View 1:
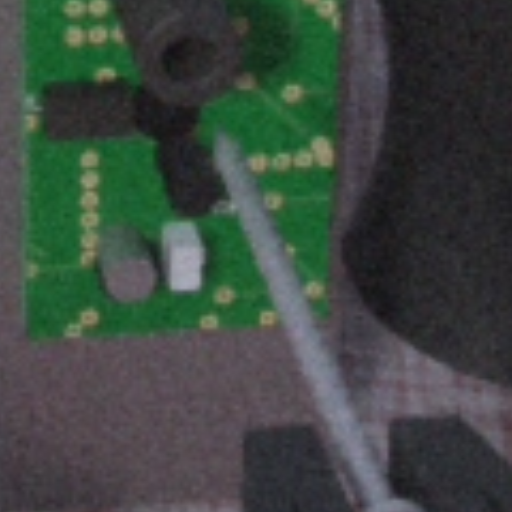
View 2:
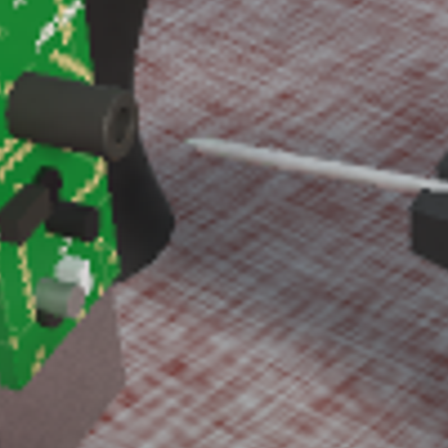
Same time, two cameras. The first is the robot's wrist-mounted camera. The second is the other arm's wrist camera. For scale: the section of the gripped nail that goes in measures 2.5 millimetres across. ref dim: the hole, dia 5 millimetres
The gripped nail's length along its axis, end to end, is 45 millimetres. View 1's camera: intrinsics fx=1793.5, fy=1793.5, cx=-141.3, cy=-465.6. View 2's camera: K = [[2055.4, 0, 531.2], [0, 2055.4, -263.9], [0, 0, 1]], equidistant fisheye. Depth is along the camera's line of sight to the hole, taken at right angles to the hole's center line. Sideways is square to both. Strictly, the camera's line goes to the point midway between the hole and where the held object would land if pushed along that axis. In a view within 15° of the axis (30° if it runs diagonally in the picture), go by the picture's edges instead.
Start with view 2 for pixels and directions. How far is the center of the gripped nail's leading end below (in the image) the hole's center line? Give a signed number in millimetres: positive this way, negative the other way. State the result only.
0.4
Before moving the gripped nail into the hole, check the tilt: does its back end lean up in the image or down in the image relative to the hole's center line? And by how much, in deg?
down, 0.1°
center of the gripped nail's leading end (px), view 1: [217, 128]
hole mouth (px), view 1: [190, 61]
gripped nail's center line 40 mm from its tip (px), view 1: [370, 486]
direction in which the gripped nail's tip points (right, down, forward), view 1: [-0.06, -0.27, 0.96]
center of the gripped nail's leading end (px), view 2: [185, 141]
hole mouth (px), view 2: [123, 125]
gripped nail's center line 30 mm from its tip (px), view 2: [386, 180]
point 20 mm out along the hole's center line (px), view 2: [252, 151]
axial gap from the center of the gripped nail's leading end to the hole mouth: 9.7 mm
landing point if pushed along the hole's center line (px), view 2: [123, 129]
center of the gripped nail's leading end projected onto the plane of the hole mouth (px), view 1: [191, 66]
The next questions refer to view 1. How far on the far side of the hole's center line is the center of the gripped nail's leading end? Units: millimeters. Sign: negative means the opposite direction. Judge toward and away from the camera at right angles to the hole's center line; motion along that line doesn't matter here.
0.5
